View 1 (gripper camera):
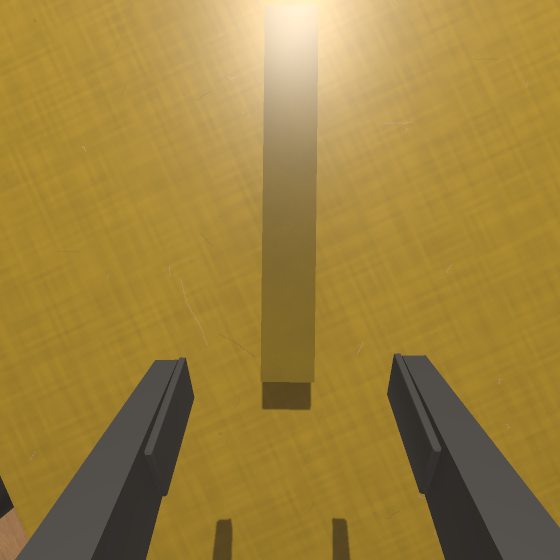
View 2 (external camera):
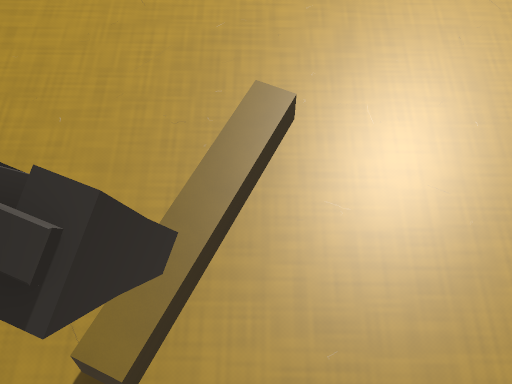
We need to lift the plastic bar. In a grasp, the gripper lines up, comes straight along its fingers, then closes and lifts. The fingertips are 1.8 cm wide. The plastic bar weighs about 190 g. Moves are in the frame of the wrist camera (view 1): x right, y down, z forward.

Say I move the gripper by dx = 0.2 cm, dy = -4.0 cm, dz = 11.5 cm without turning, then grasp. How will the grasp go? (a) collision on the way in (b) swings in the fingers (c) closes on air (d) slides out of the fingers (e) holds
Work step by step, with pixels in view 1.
Open fingertips: (239, 266) and (336, 264)
Their height above the table: 1.7 cm
Way in: clear.
The fingers overlap it by 1.7 cm from their tips.
Width at the pads: 3.3 cm
Once gripped, the pads press on it head-on.
Weight: about 190 g
Center of mass: (289, 198)
The pads can hold that.
Answer: e
